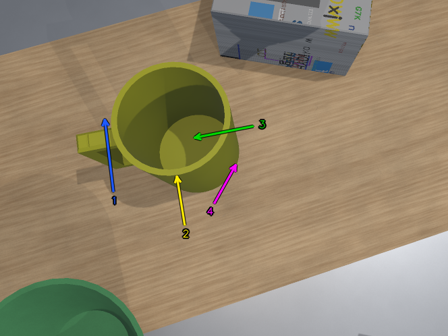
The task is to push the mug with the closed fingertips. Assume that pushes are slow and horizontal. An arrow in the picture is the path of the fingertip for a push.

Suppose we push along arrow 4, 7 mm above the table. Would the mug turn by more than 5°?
Yes
